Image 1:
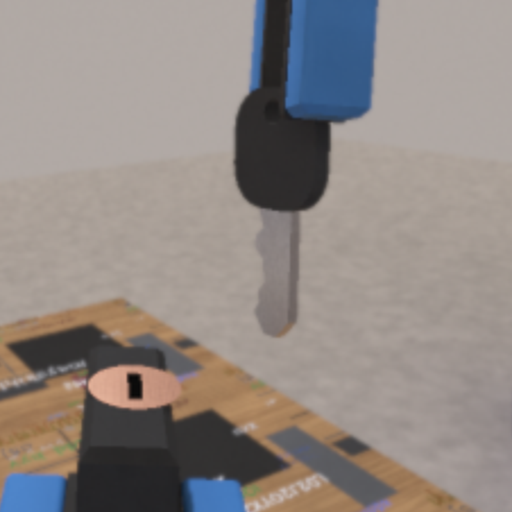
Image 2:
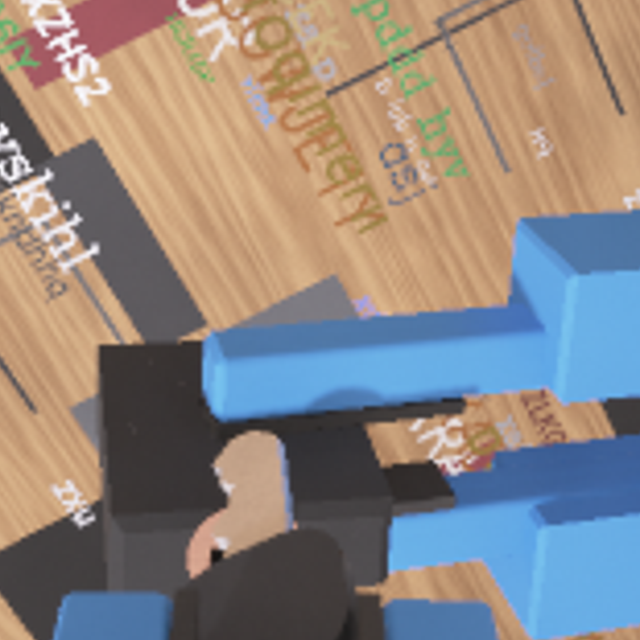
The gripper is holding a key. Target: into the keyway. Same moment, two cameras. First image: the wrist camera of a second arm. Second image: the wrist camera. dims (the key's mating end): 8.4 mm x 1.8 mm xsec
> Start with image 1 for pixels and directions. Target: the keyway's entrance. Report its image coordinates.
[134, 386]
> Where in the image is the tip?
[273, 335]
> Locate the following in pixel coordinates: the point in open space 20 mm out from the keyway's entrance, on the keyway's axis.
[140, 260]
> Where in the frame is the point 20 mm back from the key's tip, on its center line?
[277, 206]
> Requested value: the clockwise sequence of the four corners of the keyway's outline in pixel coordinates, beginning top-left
[127, 373], [141, 373], [143, 400], [127, 399]
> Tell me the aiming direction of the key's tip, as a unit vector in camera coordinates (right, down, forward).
[-0.02, 1.00, 0.04]
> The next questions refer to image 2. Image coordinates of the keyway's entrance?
[245, 553]
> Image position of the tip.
[245, 441]
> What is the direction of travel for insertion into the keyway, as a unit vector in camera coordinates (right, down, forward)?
[-0.18, -0.27, 0.95]
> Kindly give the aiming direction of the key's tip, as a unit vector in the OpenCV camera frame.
[-0.08, -0.29, 0.95]
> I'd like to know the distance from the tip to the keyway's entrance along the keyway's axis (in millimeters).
8.2
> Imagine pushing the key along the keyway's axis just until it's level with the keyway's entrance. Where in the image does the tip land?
[235, 401]
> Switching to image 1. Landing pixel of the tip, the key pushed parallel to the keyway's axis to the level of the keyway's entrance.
[270, 384]
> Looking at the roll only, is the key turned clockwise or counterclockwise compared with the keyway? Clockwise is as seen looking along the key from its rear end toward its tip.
counterclockwise
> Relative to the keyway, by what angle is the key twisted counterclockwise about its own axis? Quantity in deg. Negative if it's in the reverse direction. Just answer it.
28.4
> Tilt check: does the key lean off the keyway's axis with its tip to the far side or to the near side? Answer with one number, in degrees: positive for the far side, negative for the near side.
-5.4
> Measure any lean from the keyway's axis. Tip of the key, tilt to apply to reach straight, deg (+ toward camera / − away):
-5.4°
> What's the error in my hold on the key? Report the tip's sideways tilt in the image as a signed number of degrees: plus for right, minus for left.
1.9°
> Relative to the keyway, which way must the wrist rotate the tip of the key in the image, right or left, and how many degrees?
Left, 1.9 degrees
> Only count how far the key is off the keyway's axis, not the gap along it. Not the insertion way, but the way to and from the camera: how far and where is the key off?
4.8 mm too far from the camera
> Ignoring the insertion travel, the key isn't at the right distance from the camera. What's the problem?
It's too far from the camera.
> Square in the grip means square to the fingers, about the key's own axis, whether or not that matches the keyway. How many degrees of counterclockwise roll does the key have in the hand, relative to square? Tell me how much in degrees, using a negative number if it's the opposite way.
27.7
